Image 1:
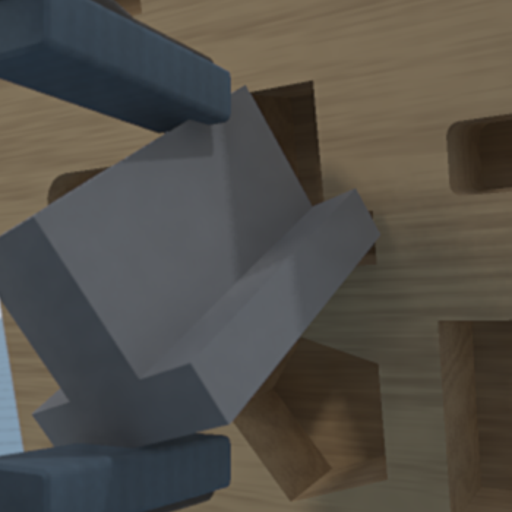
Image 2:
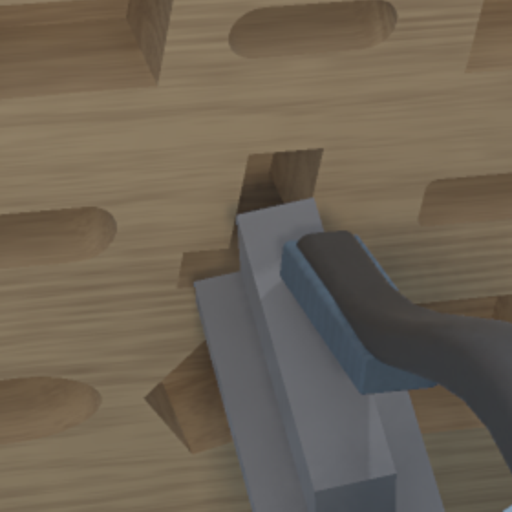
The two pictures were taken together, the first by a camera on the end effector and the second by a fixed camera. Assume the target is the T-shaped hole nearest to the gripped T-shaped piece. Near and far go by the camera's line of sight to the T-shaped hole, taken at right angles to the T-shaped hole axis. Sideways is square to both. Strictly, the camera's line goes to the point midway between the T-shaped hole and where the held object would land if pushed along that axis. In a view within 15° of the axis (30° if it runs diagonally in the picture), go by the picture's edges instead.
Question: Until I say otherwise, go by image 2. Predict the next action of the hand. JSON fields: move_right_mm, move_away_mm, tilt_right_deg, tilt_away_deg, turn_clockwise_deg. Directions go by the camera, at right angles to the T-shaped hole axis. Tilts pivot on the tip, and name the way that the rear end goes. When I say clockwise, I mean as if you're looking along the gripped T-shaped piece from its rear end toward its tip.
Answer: {"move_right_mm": 1.2, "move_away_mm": 0.0, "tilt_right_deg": 9, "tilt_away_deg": -16, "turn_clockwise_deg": 17}
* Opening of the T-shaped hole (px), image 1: (285, 179)
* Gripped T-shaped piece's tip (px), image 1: (260, 185)
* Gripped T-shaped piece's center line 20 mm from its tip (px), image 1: (198, 238)
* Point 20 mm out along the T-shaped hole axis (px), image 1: (220, 186)
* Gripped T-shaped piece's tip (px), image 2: (277, 245)
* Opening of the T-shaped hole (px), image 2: (271, 217)
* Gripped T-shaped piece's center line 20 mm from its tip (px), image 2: (308, 352)
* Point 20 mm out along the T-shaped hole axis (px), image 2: (311, 298)
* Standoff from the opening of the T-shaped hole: 6.4 mm
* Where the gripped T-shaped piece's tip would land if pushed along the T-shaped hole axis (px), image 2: (265, 220)
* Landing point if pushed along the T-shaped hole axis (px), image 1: (279, 183)
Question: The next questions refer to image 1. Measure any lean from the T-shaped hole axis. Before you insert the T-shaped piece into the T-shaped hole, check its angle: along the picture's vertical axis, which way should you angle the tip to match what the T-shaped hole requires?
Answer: Down
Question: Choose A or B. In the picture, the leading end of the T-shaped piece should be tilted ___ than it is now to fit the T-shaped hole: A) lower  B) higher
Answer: A
